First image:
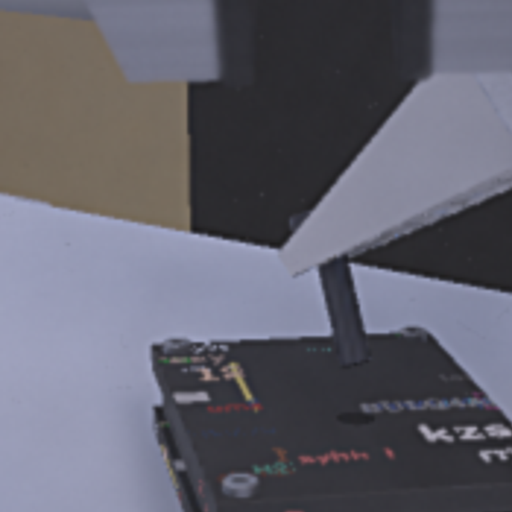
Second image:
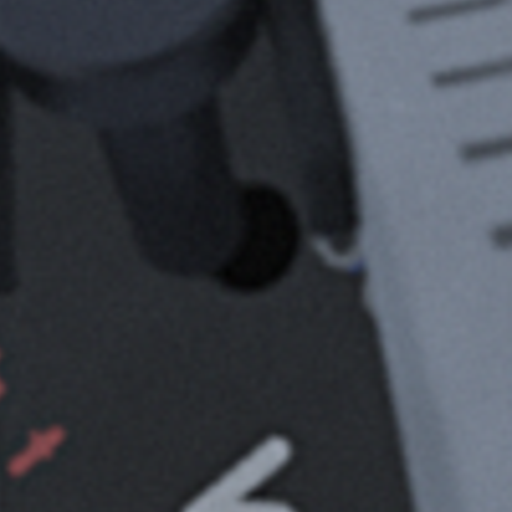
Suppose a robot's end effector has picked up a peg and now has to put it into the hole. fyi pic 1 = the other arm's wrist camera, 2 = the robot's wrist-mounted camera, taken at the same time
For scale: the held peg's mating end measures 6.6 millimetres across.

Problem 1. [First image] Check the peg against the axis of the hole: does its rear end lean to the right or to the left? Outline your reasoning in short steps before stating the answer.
Tip at (356, 364)
20 mm back along its center line: (333, 266)
If it were straight, that would be at (358, 267)
The difference has a component of 25.3 px to the left
At about 5.01 px/mm, that's 25.3 / 5.01 = 5.0 mm
Its rear end leans asin(5.0 / 20) = 14° that way, so its tip points to the right
Final answer: Left

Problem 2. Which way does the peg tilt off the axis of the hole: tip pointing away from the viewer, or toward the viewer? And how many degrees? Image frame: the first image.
Toward, 14 deg

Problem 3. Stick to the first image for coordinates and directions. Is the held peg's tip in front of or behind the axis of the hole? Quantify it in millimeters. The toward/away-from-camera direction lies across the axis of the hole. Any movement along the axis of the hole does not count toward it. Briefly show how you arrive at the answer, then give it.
Tip at (356, 364), hole at (355, 418)
Gap along the axis ≈ 12.1 mm
Pushed straight in, it lands at (354, 420)
Its miss has a component of 1.7 px toward the viewer
Scale that way ≈ 1.66 px/mm
Offset = 1.7 / 1.66 = 1.0 mm
Final answer: In front, 1.0 mm
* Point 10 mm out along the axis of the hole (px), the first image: (357, 372)
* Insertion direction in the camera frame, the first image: [-0.02, 0.89, 0.45]
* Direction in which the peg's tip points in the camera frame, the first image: [0.23, 0.95, 0.21]
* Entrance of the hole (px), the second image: (243, 236)
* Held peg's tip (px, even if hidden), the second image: (188, 229)
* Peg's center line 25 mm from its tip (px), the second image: (129, 18)
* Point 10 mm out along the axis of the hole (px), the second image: (212, 227)
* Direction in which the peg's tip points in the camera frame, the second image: [0.22, 0.53, 0.82]
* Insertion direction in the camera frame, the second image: [0.34, 0.21, 0.92]
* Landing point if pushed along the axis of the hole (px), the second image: (228, 240)

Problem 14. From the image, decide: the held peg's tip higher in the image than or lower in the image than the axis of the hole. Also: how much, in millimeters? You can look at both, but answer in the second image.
Lower, 0.2 mm

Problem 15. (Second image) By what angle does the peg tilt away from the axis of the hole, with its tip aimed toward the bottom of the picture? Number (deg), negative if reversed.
19

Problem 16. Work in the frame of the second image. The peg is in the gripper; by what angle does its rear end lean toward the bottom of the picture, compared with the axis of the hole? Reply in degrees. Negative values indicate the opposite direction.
-19
